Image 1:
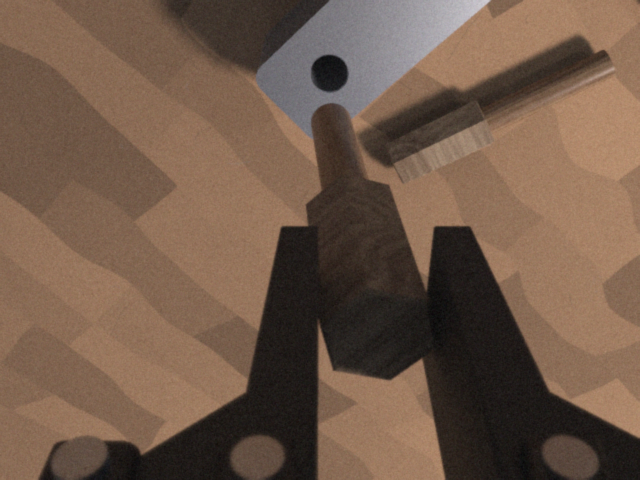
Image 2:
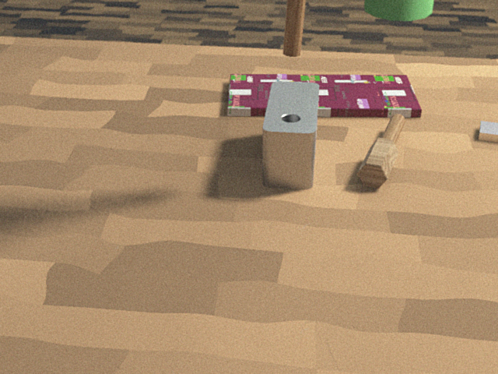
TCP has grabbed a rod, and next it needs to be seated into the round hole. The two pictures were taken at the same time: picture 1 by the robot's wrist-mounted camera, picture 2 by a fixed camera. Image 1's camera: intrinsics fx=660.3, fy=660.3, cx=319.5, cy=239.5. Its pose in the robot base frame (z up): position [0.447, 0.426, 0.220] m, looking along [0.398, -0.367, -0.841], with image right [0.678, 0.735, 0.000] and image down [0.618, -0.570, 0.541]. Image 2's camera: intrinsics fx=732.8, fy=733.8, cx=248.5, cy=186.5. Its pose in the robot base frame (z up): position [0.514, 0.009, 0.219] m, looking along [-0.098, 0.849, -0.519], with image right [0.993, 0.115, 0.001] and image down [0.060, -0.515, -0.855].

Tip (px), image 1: (331, 122)
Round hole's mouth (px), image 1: (329, 73)
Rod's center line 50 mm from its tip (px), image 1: (356, 235)
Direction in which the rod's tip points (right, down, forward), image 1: [-0.07, -0.54, 0.84]
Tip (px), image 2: (291, 54)
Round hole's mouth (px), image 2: (290, 118)
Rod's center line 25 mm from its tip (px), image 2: (295, 8)
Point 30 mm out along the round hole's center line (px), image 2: (292, 68)
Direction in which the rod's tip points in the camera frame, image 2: [-0.06, 0.88, 0.48]
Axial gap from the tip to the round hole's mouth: 38.0 mm
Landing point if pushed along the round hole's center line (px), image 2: (289, 117)
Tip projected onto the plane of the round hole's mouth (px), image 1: (329, 70)
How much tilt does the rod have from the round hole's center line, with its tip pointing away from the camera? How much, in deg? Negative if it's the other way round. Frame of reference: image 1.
0
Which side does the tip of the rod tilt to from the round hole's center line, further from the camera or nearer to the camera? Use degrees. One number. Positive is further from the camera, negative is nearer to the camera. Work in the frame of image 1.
0
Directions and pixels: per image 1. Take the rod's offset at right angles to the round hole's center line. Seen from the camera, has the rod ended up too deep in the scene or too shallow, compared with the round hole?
Too shallow
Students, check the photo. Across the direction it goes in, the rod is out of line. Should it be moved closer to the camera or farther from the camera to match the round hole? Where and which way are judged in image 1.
Farther
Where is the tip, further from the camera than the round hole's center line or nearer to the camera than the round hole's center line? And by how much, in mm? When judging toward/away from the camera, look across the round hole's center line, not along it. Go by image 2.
Further, 0.8 mm
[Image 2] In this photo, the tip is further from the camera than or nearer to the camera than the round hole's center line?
Further
